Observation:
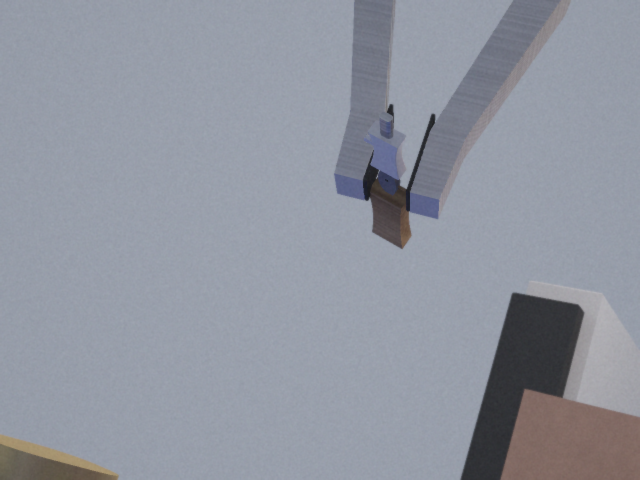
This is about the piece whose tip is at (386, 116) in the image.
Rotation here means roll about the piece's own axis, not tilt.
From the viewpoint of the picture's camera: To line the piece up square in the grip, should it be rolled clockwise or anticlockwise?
Anticlockwise

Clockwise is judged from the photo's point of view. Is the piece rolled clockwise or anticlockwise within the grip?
Clockwise

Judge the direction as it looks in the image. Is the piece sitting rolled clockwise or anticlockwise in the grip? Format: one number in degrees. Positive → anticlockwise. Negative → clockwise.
-16
